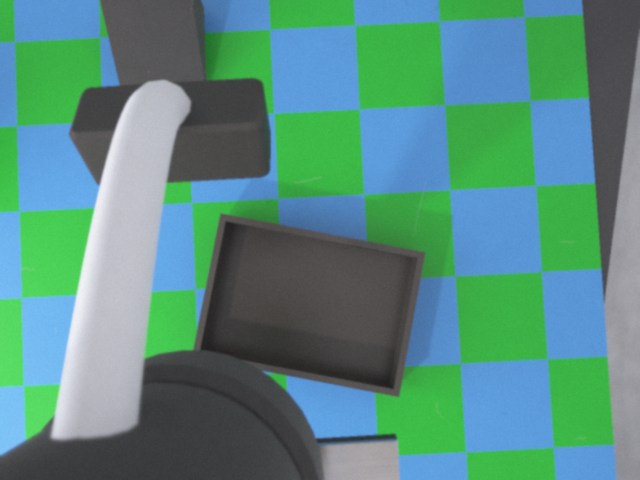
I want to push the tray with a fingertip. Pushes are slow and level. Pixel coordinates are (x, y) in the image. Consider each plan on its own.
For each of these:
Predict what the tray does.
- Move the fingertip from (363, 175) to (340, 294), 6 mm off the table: It slides, and turns clockwise by about 15° (seen from above).
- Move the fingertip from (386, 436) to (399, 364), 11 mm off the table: It slides, and turns counterclockwise by about 10° (seen from above).
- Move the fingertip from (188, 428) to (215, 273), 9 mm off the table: It slides, and turns clockwise by about 30° (seen from above).
